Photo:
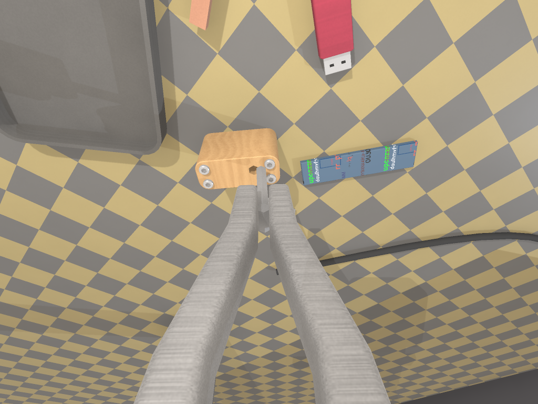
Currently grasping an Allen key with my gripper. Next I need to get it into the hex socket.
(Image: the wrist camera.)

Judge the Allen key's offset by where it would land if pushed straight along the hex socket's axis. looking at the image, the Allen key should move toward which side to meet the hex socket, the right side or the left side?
the left side

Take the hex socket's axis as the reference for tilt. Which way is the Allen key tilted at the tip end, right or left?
Left

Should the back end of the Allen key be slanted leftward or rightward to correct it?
It should be slanted leftward.

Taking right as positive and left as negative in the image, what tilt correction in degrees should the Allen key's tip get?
2°

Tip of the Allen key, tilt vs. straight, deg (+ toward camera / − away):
3°

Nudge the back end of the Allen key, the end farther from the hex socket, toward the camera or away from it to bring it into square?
Toward the camera

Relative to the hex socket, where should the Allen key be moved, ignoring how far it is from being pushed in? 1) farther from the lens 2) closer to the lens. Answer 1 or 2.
1

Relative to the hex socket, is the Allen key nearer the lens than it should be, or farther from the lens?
Nearer

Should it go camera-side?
No.
